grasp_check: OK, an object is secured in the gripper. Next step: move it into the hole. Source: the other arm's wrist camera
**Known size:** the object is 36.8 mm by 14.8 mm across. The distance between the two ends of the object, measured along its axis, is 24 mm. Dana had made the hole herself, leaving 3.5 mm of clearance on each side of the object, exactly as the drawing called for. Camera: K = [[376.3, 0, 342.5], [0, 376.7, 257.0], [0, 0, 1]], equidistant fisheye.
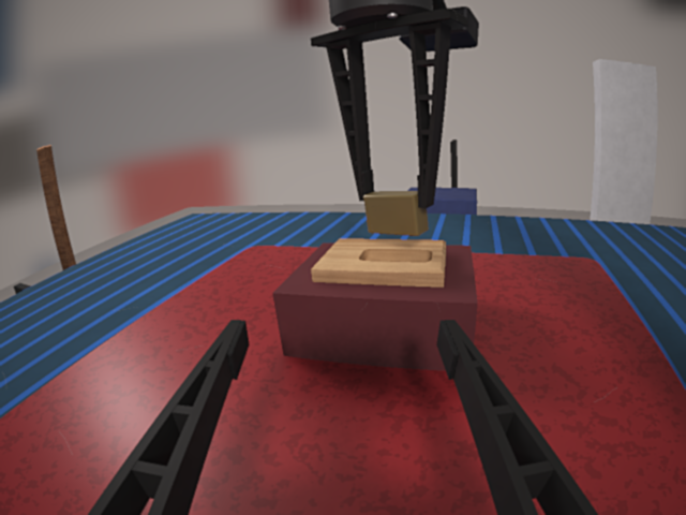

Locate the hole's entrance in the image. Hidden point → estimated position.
[396, 255]

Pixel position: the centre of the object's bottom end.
[397, 231]

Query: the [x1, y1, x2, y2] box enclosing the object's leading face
[368, 227, 428, 236]

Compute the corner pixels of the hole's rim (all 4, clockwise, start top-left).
[364, 248], [433, 249], [431, 262], [356, 260]

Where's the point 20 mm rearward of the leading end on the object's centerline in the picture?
[394, 199]

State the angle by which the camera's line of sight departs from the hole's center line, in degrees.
70°

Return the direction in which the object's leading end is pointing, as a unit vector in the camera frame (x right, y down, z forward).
[0.15, 0.94, 0.30]

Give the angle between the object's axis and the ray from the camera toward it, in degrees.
75°

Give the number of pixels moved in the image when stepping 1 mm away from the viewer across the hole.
0.6

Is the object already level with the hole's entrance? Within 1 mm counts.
no

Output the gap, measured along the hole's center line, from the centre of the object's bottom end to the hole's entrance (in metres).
0.0123 m

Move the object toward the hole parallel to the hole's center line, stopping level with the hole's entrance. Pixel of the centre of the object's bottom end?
[398, 250]

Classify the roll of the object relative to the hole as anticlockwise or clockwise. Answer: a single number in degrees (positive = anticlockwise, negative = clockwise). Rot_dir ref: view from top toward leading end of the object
-24

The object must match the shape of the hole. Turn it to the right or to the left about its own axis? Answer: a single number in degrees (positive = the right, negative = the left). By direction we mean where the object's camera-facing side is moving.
24

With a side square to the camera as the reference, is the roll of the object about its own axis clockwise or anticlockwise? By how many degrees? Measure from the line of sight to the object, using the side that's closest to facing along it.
clockwise, 34°

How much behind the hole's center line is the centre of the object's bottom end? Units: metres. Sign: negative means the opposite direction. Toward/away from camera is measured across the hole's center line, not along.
0.0086

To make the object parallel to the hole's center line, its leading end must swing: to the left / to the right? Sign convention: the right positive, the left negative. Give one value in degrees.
-4
